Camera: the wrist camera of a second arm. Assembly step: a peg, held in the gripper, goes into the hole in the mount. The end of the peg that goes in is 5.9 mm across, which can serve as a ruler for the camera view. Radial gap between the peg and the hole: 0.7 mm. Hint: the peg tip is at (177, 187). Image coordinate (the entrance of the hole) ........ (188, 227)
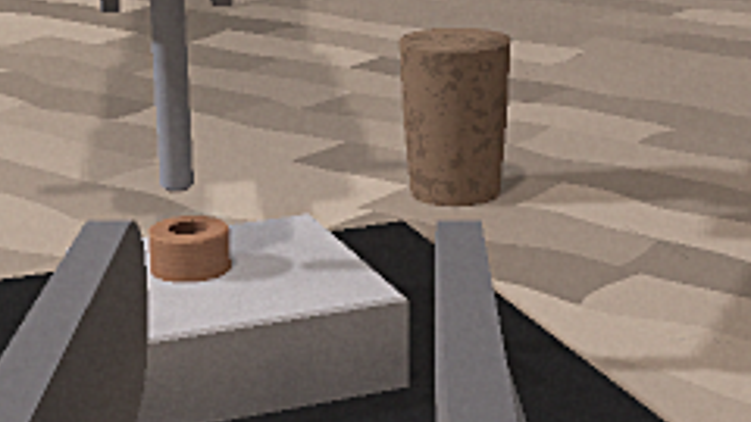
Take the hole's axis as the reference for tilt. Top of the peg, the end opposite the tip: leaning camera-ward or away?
Camera-ward
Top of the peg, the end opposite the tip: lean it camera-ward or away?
Away
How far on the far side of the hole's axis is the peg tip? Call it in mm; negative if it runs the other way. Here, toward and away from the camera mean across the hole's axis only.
-0.1
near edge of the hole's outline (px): (189, 234)
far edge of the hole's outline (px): (188, 221)
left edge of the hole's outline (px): (168, 228)
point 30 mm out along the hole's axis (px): (179, 63)
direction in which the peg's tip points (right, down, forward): [-0.01, 0.91, 0.42]
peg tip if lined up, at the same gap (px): (186, 186)
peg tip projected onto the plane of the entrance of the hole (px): (179, 228)
